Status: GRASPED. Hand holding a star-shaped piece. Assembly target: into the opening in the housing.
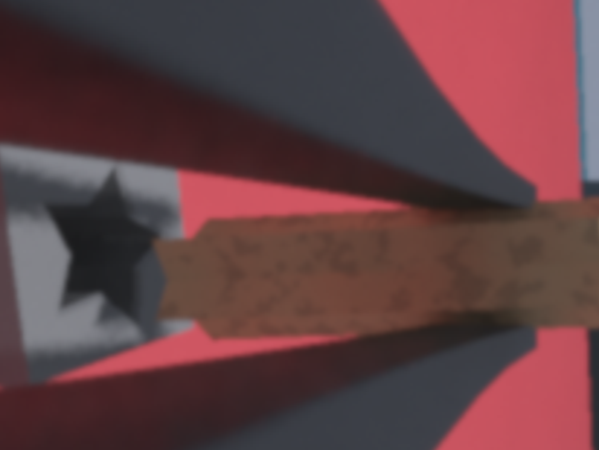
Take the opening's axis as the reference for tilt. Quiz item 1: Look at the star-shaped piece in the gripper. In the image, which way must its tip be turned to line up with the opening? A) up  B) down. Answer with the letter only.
A
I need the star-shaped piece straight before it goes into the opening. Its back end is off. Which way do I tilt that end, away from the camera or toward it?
Away from the camera.
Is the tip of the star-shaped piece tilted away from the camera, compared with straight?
Yes
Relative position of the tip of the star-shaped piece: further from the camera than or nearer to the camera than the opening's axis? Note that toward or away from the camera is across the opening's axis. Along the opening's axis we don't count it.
Further
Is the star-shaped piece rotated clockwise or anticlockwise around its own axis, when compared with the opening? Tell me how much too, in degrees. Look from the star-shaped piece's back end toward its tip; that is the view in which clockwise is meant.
Clockwise, 10°
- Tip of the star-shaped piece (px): [195, 279]
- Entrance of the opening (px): [109, 247]
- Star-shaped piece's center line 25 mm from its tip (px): [349, 273]
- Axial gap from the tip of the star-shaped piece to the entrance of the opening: 10.4 mm
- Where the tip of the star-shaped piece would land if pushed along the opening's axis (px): [128, 279]
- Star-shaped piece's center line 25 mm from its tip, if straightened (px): [357, 281]
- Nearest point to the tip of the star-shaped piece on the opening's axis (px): [177, 247]
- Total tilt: 6°
